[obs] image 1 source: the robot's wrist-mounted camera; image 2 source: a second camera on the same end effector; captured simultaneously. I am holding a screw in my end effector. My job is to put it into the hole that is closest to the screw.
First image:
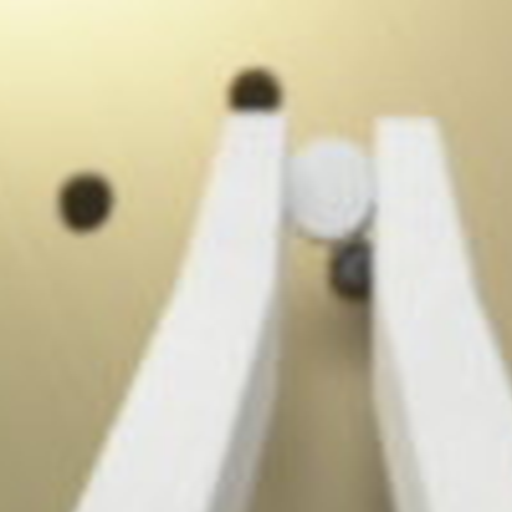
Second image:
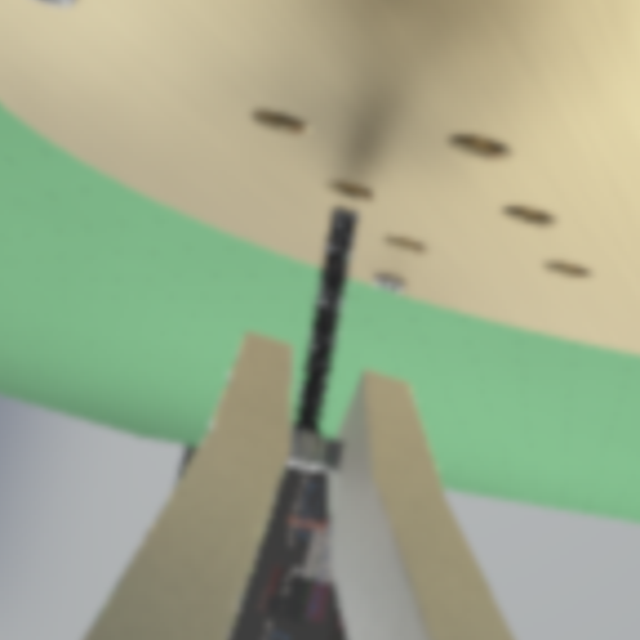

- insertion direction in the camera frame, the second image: [0.25, -0.92, 0.29]
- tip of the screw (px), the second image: (346, 210)
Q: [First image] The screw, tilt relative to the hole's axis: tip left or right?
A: right
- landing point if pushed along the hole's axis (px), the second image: (351, 190)
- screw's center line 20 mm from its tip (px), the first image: (333, 200)
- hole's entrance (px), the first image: (355, 270)
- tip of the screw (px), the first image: (355, 264)
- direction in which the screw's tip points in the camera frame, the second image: [0.18, -0.94, 0.28]
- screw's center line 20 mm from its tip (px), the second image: (307, 423)
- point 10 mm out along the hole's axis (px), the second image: (325, 292)
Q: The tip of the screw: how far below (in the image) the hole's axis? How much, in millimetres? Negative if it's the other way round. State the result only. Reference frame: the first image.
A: 0.0
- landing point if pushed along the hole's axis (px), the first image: (355, 270)
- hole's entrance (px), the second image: (350, 190)
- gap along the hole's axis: 2.0 mm
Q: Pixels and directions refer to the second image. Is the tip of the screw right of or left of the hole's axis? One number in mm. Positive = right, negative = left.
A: 0.0
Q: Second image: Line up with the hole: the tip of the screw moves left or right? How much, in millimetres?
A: 0.0 mm
